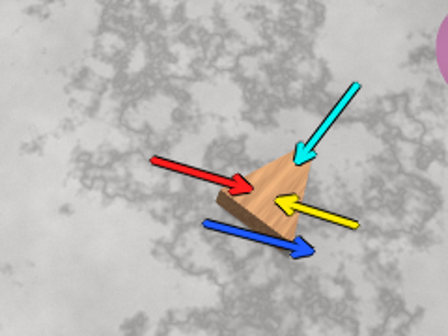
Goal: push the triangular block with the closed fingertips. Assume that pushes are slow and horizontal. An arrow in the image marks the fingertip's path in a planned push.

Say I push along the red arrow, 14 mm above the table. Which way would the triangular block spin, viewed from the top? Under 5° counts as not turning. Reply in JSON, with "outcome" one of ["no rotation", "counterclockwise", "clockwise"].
{"outcome": "counterclockwise"}
